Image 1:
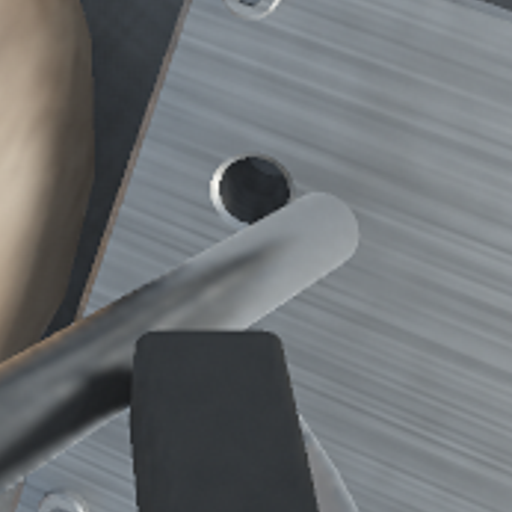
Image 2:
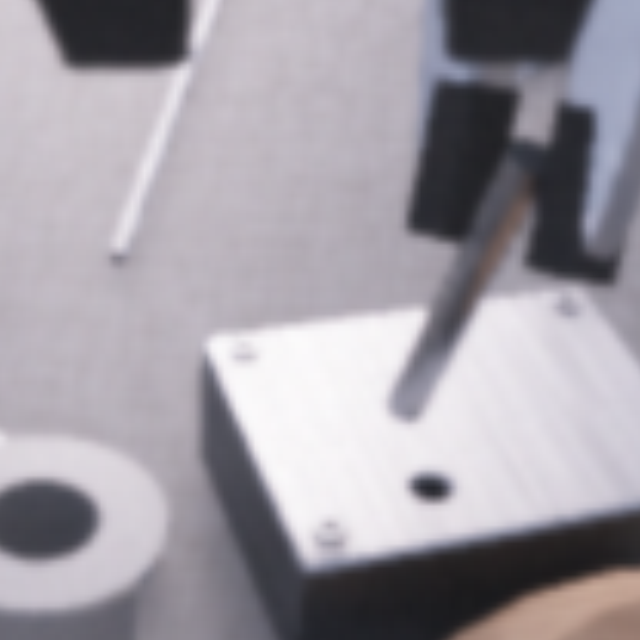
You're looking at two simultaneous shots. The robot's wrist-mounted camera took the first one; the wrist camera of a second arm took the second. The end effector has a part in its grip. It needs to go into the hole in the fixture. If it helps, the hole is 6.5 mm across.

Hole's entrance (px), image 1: (252, 192)
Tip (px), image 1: (323, 228)
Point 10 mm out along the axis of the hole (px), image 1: (236, 226)
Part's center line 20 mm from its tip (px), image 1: (202, 302)
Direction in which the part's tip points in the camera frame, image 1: [0.61, -0.17, 0.77]
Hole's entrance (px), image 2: (431, 486)
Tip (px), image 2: (404, 406)
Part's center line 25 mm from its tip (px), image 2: (458, 302)
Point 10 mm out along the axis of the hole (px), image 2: (438, 433)
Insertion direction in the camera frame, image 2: [-0.07, 0.82, 0.56]
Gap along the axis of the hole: 10.3 mm
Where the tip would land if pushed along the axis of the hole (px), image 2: (398, 460)
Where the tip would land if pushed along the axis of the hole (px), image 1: (333, 193)

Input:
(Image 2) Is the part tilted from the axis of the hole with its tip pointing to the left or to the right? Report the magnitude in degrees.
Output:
13 degrees left

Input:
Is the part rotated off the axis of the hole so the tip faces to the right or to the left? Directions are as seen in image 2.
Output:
Left

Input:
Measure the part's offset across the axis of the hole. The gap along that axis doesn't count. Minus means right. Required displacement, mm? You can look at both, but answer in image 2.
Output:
-5.3 mm

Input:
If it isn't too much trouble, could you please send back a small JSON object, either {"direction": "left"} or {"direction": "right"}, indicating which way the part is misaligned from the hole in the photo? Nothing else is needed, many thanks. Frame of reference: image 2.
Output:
{"direction": "left"}

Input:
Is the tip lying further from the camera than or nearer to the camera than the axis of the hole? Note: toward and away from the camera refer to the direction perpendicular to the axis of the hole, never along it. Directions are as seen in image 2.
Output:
Further

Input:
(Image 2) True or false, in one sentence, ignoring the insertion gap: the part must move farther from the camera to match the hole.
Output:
False, it must not move farther from the camera.

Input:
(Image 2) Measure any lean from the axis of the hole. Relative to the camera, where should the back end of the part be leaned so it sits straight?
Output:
Away from the camera

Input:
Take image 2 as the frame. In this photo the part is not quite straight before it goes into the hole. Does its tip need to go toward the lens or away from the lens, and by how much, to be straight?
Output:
Toward the lens, 15°

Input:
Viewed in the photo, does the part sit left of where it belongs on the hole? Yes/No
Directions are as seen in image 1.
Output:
No

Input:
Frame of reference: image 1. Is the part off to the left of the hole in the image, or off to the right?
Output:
It's off to the right.
